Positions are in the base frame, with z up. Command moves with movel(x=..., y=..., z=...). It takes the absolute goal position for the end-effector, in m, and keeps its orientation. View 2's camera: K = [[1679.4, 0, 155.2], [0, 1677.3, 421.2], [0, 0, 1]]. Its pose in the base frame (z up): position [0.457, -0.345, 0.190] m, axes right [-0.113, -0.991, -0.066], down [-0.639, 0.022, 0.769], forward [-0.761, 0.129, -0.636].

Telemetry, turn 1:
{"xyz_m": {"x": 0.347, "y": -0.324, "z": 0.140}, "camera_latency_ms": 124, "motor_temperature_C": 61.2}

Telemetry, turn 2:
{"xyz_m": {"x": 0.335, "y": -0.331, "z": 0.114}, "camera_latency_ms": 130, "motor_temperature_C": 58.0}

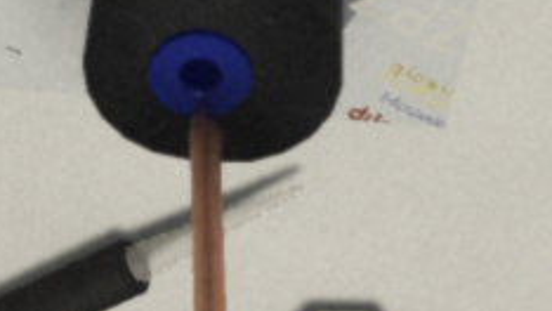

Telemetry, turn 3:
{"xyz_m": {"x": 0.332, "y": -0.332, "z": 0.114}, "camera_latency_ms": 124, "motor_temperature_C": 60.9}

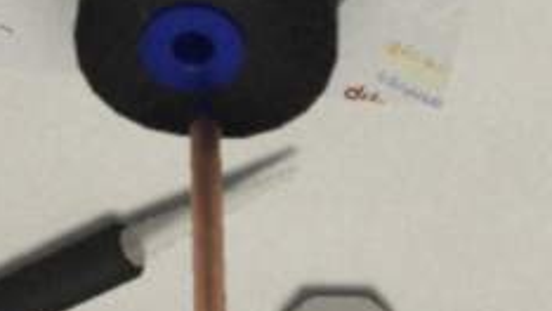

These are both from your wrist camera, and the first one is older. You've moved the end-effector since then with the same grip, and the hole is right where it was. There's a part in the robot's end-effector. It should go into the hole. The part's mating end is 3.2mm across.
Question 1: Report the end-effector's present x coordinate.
0.332

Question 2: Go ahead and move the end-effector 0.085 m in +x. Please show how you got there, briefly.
Now at {"x": 0.332, "y": -0.332, "z": 0.114}
Move by {"x": 0.085, "y": 0.000, "z": 0.000}
x: 0.332 + 0.085 = 0.417
y: -0.332 + 0.000 = -0.332
z: 0.114 + 0.000 = 0.114
Final answer: movel(x=0.417, y=-0.332, z=0.114)

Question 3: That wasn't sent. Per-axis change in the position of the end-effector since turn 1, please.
{"x": -0.015, "y": -0.008, "z": -0.026}
